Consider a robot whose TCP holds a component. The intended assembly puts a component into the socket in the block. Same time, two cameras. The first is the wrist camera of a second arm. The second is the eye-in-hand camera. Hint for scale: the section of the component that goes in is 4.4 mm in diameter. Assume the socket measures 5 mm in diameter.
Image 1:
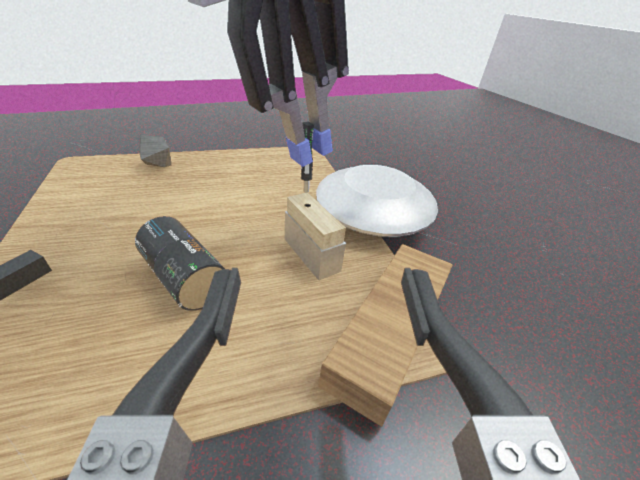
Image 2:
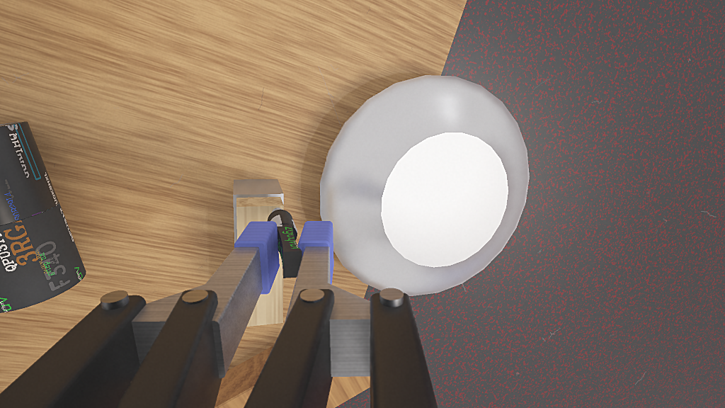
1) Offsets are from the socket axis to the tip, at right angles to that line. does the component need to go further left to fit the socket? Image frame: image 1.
no
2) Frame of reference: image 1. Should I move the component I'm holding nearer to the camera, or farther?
I should move it nearer.
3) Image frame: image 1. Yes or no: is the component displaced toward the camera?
No
